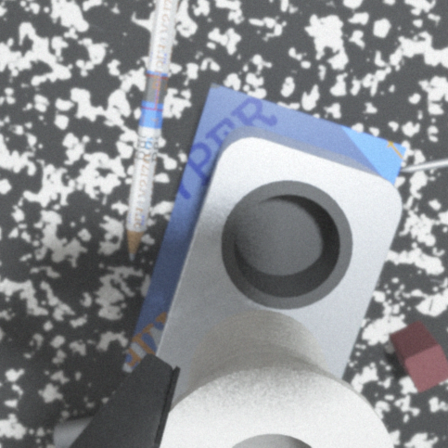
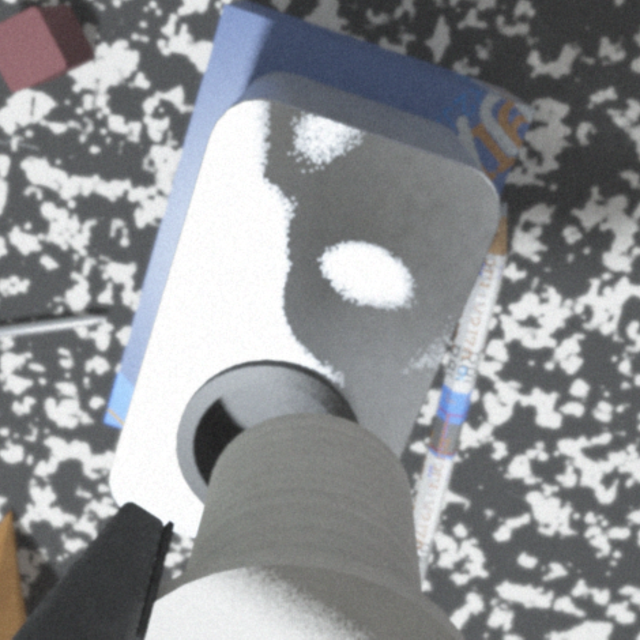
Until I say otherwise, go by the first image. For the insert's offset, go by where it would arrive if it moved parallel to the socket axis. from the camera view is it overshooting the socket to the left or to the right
to the left
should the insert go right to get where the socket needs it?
yes
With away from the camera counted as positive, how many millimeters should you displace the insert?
-14 mm
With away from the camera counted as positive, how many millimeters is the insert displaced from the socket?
14 mm
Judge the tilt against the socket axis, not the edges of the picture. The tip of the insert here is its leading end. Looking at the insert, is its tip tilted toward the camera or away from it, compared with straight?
away
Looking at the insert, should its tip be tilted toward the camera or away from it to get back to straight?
toward
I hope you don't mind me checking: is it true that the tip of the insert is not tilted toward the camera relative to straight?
Yes
